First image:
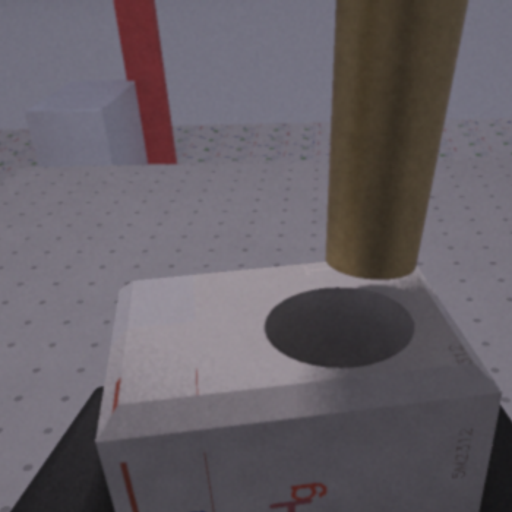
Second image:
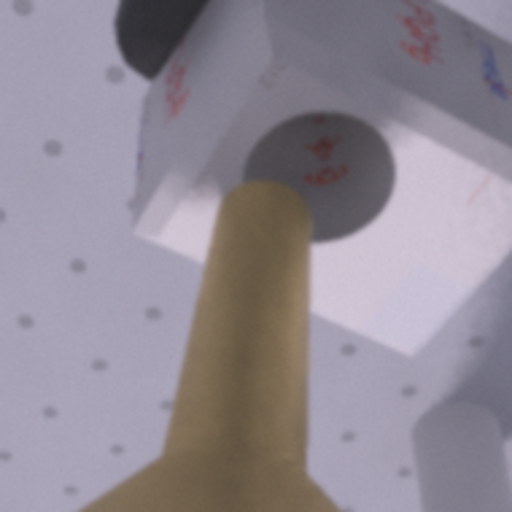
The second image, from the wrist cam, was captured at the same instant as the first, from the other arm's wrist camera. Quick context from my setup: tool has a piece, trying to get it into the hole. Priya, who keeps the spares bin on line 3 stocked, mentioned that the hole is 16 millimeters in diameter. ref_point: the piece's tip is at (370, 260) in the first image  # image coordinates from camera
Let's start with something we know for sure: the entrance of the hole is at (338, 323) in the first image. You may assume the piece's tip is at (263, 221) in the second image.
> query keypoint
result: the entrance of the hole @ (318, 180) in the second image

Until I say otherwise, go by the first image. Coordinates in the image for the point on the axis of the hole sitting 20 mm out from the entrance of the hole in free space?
(340, 133)

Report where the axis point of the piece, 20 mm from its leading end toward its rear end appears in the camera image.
(394, 59)

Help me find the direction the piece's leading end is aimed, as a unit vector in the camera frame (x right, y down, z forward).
[-0.05, 0.85, 0.52]

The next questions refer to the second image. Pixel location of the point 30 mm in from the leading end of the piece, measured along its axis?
(238, 430)

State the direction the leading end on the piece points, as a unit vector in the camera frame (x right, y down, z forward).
[0.11, -0.75, 0.65]

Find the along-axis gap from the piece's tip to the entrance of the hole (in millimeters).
5 mm

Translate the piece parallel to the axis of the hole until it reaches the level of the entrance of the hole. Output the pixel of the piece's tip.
(262, 193)

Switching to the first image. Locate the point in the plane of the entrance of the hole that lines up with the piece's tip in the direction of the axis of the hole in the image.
(368, 300)

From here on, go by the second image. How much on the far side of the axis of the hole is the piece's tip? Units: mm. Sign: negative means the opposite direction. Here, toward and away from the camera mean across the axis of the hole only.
1

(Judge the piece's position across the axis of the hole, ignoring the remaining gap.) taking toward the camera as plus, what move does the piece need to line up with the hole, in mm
+1 mm

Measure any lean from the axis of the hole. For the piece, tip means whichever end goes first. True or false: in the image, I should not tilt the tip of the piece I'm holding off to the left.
False

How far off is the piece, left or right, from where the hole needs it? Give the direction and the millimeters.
6 mm left

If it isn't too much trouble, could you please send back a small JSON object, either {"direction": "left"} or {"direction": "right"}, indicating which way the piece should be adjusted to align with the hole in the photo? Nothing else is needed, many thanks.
{"direction": "right"}
